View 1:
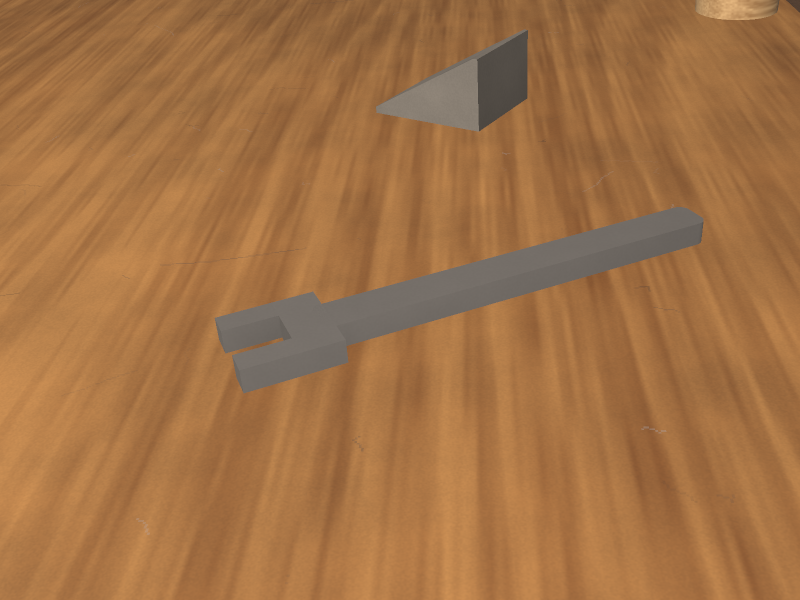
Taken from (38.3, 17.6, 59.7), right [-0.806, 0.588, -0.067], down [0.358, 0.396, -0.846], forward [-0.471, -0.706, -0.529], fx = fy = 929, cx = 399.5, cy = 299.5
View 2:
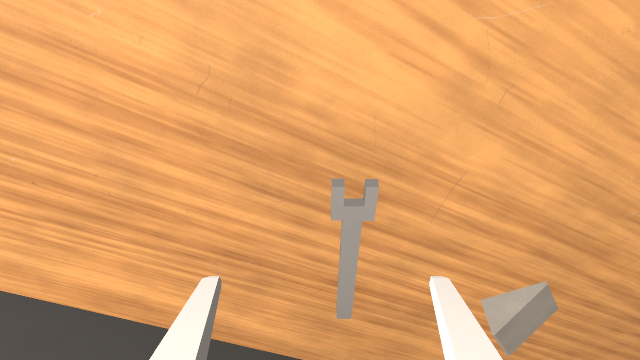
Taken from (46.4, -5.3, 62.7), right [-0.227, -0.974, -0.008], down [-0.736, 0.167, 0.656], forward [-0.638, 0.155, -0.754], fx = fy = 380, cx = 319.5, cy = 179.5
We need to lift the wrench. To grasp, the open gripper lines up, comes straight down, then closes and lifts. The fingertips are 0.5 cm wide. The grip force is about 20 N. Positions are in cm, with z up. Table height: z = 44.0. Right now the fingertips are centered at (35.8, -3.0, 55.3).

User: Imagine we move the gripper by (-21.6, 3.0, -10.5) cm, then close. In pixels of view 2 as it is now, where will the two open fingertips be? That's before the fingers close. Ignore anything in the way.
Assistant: (306, 319) and (382, 319)

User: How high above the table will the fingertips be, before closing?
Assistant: 0.7 cm

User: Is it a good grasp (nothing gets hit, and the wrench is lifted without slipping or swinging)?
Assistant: No

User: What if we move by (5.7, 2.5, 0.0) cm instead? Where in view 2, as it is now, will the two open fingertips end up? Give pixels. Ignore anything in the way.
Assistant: (37, 160) and (318, 159)

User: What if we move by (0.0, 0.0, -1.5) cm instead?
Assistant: (228, 244) and (421, 244)

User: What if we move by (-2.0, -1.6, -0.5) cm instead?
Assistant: (285, 294) and (474, 294)
